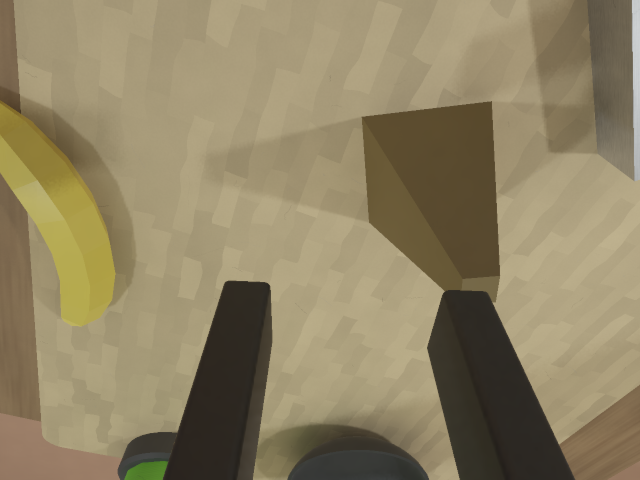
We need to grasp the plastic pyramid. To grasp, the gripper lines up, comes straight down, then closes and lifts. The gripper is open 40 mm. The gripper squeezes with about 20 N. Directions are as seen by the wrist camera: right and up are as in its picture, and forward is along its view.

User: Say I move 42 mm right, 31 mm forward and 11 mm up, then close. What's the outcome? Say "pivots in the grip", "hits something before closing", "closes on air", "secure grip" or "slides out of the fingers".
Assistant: secure grip

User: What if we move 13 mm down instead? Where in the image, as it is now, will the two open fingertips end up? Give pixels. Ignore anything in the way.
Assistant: [272, 362] and [432, 368]

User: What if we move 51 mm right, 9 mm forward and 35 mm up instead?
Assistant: [464, 173] and [611, 180]

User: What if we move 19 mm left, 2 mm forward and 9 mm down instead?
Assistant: [197, 343] and [354, 350]

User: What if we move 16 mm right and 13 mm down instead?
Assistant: [334, 364] and [494, 370]

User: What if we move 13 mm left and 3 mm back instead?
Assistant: [214, 312] and [381, 319]

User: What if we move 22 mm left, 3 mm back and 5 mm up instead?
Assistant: [178, 289] and [343, 296]

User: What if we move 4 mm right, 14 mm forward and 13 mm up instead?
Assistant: [292, 255] and [433, 261]
